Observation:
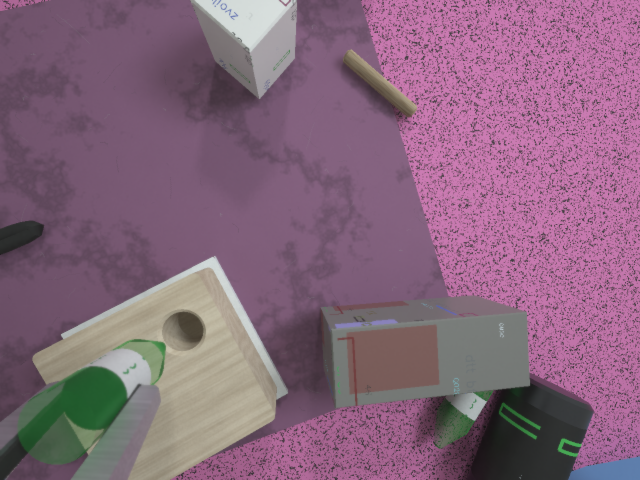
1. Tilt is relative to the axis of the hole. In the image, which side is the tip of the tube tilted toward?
Right
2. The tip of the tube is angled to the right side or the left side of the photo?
It is angled to the right side.
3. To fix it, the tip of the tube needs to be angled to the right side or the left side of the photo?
It needs to be angled to the left side.
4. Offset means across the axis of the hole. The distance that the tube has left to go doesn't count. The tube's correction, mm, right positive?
2 mm
